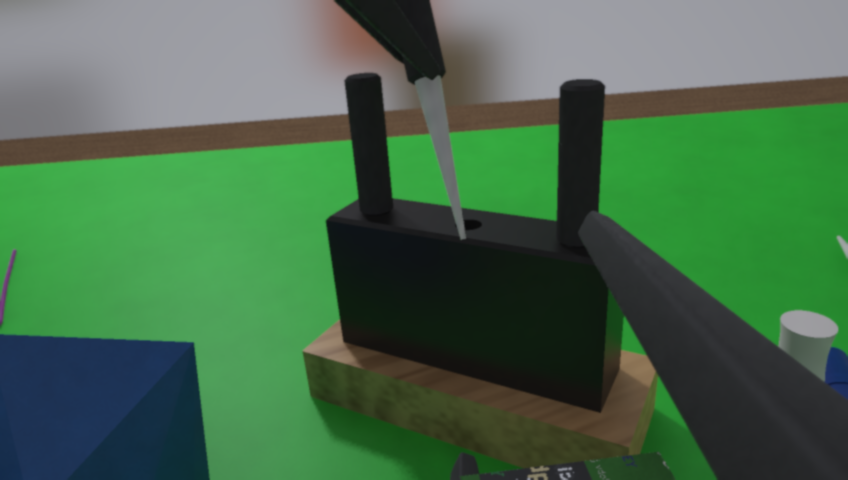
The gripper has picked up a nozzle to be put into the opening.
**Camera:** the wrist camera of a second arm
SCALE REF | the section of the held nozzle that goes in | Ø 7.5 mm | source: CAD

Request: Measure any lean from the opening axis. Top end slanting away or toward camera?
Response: away

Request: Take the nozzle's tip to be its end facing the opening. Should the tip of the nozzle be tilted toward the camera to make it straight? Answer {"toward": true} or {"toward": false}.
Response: {"toward": false}

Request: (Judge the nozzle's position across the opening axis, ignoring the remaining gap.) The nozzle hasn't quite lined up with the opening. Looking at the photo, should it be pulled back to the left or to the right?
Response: It should be pulled back to the right.

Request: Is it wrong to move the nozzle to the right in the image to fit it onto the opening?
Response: No

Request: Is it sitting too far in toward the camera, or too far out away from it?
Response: Too far in toward the camera

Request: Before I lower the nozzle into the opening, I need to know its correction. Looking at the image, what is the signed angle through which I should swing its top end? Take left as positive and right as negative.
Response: -10.1°

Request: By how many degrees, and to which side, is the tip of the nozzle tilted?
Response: 10.1° to the right
